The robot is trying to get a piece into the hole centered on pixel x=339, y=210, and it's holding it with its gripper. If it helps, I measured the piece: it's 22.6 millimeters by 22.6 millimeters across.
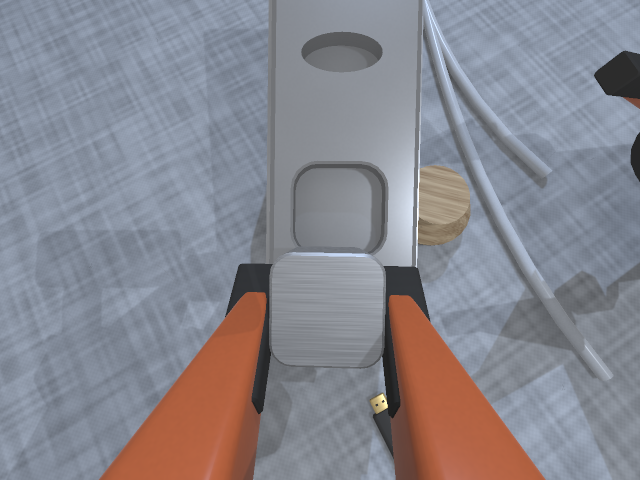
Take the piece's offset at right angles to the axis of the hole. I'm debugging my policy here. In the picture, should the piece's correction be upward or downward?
Upward

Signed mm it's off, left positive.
3.6 mm

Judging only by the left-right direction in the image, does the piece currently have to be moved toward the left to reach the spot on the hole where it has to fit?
No

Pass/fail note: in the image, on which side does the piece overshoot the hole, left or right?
Left
